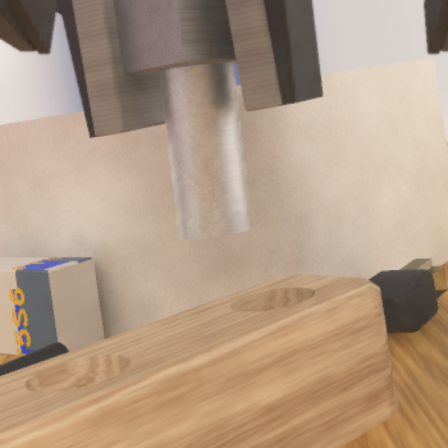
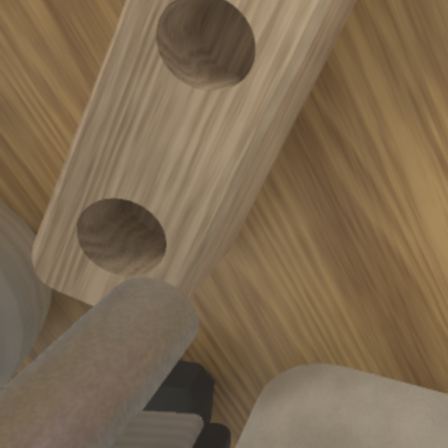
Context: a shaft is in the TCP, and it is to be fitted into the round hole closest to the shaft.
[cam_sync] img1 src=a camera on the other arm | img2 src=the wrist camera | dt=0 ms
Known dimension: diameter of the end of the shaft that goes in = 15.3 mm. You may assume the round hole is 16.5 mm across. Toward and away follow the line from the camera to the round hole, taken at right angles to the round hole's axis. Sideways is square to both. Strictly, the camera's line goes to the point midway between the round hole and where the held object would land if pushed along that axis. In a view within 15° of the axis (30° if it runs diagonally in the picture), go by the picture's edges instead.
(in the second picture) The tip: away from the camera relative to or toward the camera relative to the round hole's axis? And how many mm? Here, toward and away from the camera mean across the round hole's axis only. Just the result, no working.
4.8 mm toward
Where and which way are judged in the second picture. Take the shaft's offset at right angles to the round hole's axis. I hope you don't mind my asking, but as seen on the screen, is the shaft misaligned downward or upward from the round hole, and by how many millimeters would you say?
Downward, 13.6 mm
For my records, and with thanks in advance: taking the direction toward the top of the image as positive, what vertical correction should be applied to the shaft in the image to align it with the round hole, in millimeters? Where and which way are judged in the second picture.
+13.6 mm
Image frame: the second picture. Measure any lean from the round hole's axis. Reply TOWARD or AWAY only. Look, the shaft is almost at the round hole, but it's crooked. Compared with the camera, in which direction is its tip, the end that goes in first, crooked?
TOWARD
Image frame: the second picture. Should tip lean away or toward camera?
away
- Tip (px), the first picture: [216, 231]
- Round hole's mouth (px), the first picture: [272, 299]
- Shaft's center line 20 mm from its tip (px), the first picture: [204, 134]
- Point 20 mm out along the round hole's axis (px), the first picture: [257, 195]
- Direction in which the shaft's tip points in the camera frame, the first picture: [0.12, 0.99, -0.06]
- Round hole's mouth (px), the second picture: [121, 238]
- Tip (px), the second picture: [152, 316]
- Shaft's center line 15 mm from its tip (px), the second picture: [78, 398]
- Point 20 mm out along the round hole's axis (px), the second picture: [25, 311]
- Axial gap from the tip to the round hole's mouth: 12.9 mm
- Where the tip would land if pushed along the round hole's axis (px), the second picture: [194, 269]
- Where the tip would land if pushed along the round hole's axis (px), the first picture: [225, 294]
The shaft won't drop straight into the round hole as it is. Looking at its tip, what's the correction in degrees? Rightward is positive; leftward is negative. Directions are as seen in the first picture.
+2°
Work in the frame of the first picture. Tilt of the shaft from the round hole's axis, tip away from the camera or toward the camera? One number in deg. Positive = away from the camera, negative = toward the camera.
-1
